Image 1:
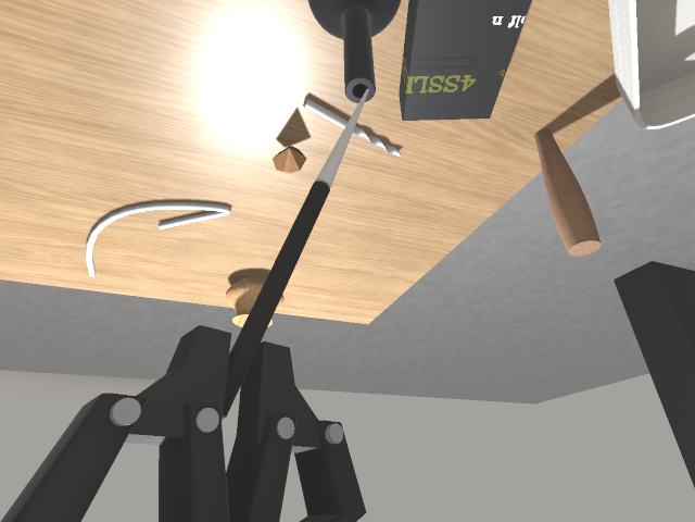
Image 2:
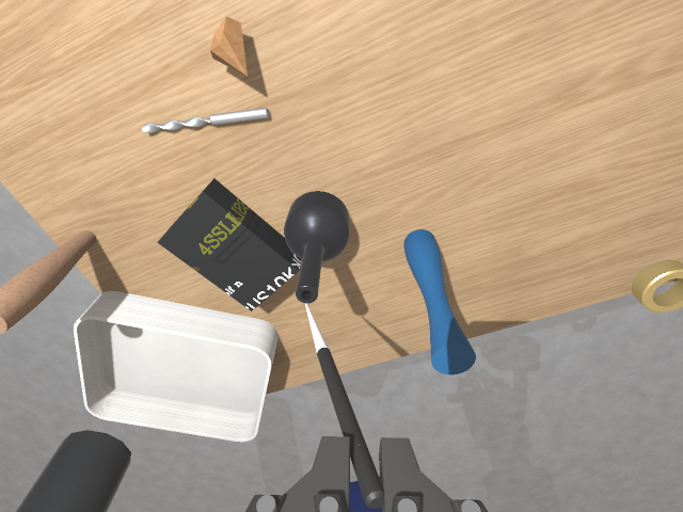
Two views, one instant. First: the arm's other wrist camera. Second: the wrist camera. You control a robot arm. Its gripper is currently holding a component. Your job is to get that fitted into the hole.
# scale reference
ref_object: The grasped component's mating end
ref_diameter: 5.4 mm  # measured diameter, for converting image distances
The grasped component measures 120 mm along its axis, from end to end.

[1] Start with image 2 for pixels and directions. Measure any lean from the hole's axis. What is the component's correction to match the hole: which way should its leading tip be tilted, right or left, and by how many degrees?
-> Right, 12 degrees
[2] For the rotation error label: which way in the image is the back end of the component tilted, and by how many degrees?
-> Right, 12°
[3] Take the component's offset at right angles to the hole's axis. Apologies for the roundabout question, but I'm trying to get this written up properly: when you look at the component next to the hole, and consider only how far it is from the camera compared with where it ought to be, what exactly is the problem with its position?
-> It's too far from the camera
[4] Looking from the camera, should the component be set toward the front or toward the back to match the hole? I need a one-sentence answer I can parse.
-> It should be set toward the front.
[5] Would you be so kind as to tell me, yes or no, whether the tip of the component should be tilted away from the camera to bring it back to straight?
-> No
